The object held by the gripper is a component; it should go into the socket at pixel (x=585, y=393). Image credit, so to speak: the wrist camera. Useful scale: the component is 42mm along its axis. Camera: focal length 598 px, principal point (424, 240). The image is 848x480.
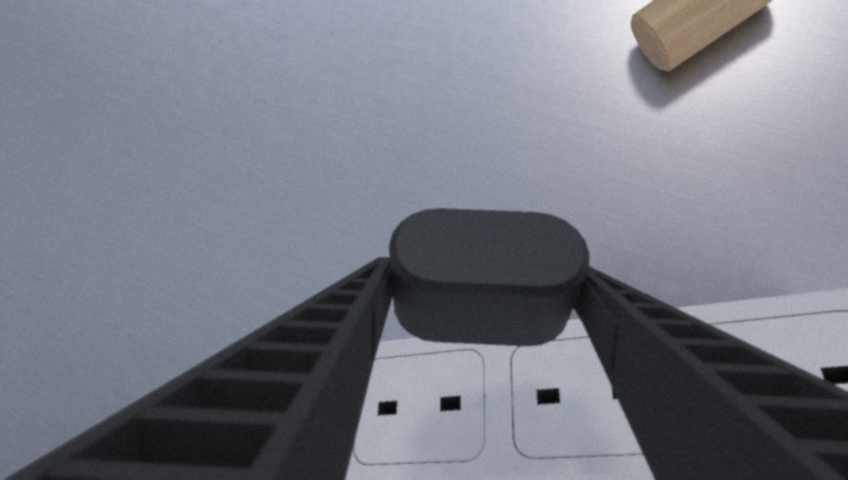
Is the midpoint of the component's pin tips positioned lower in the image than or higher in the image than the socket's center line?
higher
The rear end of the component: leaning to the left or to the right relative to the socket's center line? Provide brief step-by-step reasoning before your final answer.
Leading end at (475, 337)
30 mm back along its center line: (484, 277)
If it were straight, that would be at (436, 287)
The difference has a component of 46.3 px to the right
At about 4.23 px/mm, that's 46.3 / 4.23 = 10.9 mm
Its rear end leans asin(10.9 / 30) = 21° that way, so its leading end points to the left
So: right
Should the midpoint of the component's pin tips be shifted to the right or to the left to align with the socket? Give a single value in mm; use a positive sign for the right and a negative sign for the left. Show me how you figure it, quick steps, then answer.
Leading end at (475, 337), socket at (585, 393)
Gap along the axis ≈ 34.3 mm
Pushed straight in, it lands at (508, 380)
Its miss has a component of 74.7 px to the left
Scale that way ≈ 3.3 px/mm
Offset = 74.7 / 3.3 = 22.6 mm
So: +22.6
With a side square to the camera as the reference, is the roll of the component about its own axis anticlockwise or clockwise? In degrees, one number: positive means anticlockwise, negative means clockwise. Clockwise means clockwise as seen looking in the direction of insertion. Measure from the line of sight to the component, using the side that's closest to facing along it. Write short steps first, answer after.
Across its leading end, its midline runs from (423, 335) to (528, 340)
Square to the camera, that would run from (423, 329) to (528, 346)
So it's rolled about 7° anticlockwise
So: +7
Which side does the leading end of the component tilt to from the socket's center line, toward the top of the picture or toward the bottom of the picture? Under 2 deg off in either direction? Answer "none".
down
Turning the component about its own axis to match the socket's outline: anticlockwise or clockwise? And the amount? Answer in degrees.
0 deg
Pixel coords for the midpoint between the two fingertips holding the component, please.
(482, 279)
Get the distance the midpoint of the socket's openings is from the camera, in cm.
18.8 cm
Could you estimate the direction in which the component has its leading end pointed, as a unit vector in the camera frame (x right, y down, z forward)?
[0.00, 0.59, 0.81]
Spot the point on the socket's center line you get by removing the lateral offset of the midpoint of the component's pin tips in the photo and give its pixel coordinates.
(563, 350)
